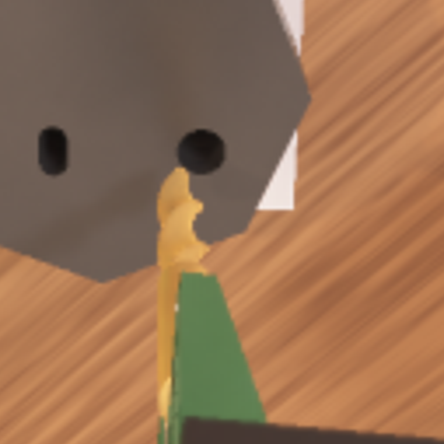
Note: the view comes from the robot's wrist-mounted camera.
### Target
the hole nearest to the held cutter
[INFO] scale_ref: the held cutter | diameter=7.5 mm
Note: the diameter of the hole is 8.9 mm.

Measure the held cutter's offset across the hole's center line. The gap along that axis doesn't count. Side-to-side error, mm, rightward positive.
-4.2 mm
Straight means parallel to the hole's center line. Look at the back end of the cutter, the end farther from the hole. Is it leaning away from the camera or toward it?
Toward it
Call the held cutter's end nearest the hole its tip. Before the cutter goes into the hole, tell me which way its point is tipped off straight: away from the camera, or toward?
Away
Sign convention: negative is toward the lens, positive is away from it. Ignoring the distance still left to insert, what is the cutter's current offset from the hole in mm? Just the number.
2.4
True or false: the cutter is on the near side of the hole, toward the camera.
False
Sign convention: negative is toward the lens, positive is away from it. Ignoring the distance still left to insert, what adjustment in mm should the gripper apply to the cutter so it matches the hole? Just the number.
-2.4
